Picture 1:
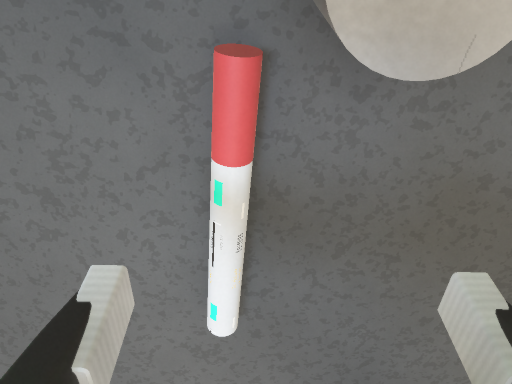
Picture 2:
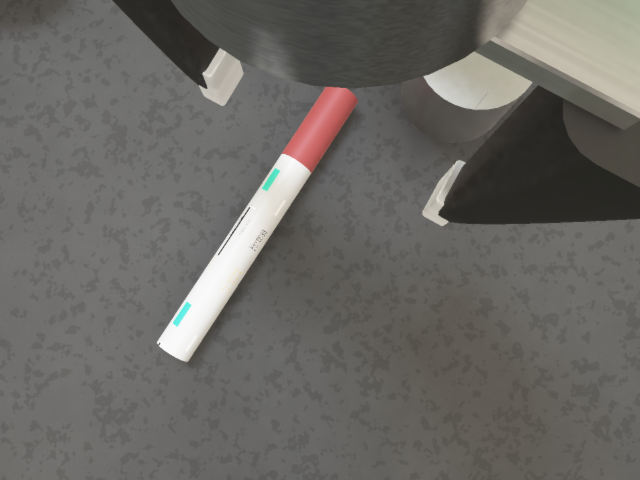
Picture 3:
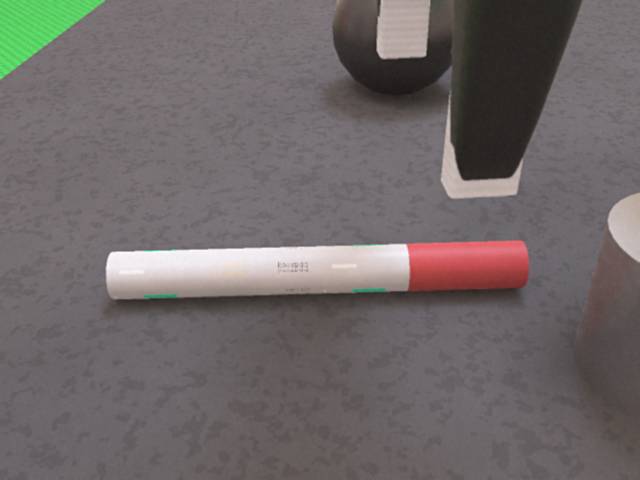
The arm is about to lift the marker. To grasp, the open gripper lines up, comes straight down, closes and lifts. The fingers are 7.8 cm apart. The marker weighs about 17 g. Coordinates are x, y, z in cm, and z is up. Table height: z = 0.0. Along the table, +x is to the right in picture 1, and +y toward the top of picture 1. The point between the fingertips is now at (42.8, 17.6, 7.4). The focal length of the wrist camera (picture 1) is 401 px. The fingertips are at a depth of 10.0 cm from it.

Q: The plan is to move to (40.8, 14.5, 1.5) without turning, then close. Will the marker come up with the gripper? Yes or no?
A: No

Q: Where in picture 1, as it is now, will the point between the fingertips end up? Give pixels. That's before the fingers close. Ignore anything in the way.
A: (226, 230)

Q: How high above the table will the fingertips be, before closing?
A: 1.5 cm

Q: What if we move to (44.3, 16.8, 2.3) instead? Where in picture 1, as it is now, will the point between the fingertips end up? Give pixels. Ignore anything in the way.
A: (318, 197)

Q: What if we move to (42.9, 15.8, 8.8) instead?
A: (290, 382)

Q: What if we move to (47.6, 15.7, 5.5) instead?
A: (433, 283)

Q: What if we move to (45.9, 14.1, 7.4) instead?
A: (384, 370)

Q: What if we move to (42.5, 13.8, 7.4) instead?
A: (273, 374)

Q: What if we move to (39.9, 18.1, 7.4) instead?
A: (167, 272)

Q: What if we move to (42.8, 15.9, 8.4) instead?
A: (287, 362)
